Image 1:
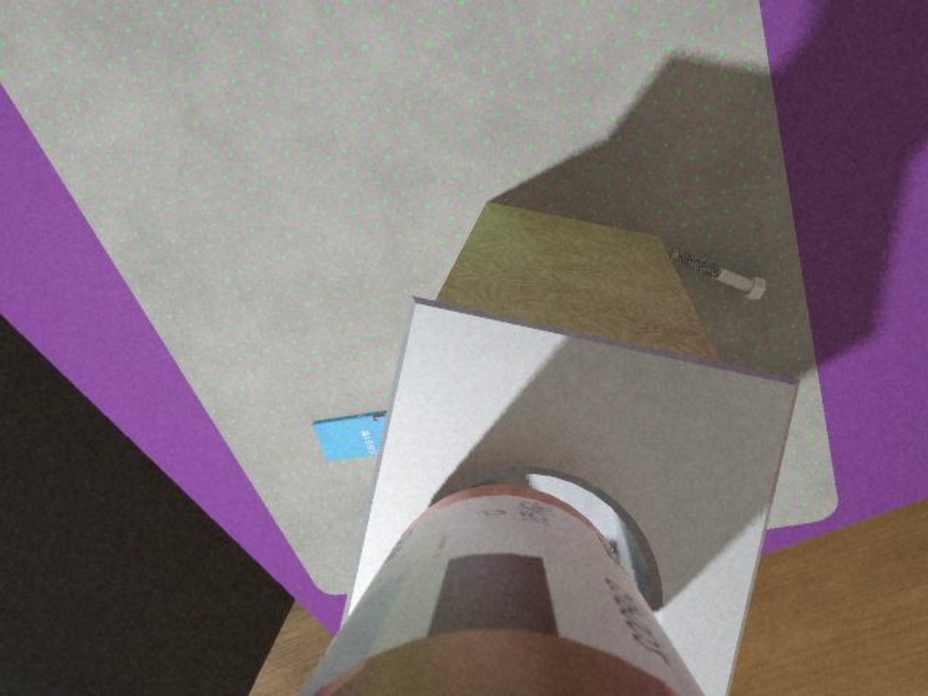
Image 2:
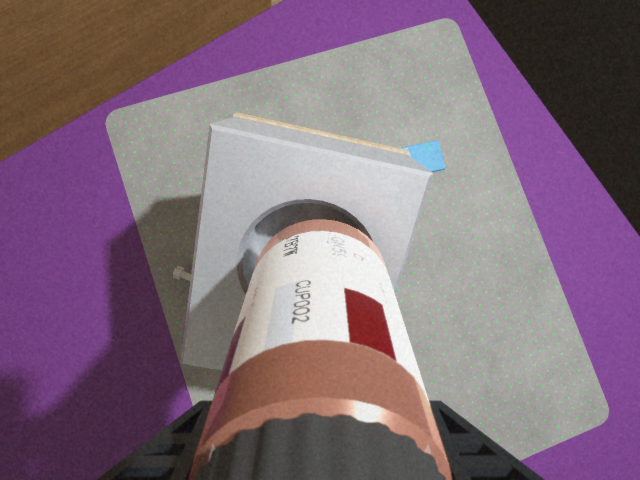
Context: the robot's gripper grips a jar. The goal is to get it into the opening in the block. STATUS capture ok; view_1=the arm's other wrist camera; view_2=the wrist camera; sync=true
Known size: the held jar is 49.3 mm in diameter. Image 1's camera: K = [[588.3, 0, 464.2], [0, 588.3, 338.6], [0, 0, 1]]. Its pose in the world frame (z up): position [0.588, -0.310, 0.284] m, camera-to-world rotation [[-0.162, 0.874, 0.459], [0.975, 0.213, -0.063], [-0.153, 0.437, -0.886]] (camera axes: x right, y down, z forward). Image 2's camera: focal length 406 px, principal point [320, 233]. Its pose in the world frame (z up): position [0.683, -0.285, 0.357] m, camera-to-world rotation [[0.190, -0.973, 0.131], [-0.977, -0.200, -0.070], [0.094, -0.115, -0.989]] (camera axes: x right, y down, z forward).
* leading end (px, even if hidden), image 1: [502, 609]
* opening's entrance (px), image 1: [527, 599]
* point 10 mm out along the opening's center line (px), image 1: [529, 622]
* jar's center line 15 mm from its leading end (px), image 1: [502, 643]
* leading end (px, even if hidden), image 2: [320, 278]
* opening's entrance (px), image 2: [307, 267]
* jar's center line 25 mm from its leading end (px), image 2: [320, 316]
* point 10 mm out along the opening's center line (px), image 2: [306, 278]
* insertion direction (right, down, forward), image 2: [0.00, -0.33, 0.94]
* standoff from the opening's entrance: 0.0073 m
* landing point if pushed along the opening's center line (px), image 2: [320, 270]
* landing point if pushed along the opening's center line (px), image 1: [502, 593]
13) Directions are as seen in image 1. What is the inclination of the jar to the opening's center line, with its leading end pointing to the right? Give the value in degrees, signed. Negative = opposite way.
0
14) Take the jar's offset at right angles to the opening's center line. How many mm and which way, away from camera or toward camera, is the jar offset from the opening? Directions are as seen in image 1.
1.4 mm toward the camera.
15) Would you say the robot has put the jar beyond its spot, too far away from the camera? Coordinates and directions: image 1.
No
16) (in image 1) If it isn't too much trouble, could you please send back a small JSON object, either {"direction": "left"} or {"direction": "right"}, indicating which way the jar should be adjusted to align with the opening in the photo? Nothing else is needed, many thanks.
{"direction": "right"}
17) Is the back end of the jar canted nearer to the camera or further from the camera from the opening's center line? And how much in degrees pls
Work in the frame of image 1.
4° nearer
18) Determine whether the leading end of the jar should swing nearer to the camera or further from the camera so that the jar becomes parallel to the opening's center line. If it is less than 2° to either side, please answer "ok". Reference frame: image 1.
nearer
